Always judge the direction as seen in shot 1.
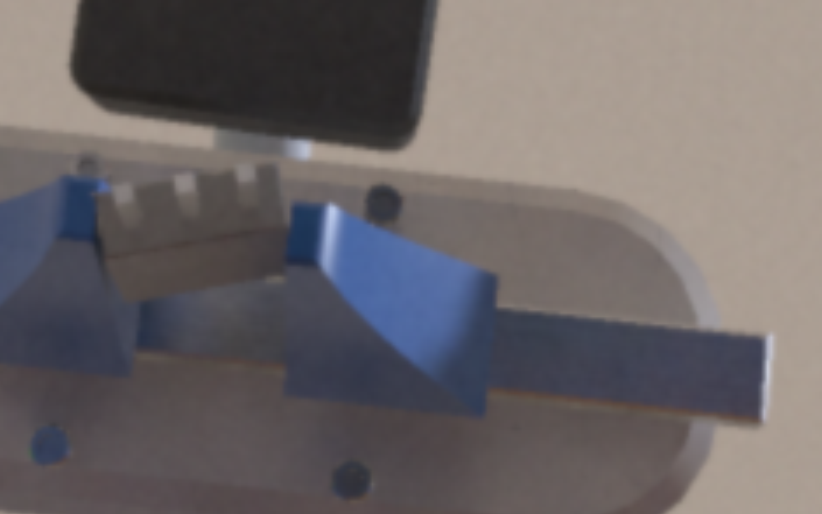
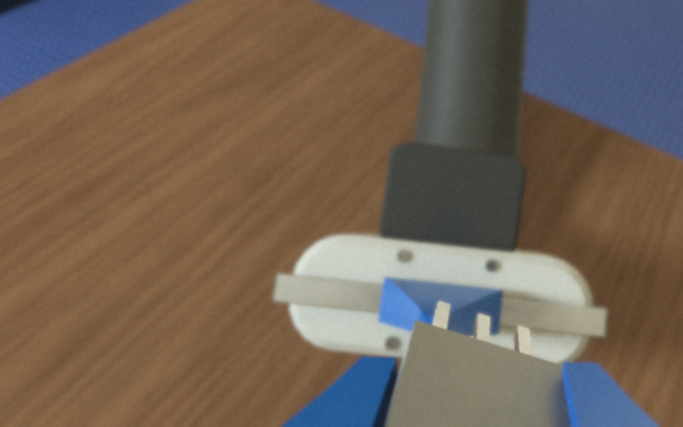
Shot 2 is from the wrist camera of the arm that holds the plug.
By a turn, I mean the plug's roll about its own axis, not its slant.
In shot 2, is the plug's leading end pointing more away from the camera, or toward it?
Away
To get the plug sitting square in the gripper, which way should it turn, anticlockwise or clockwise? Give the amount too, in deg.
Clockwise, 17 deg
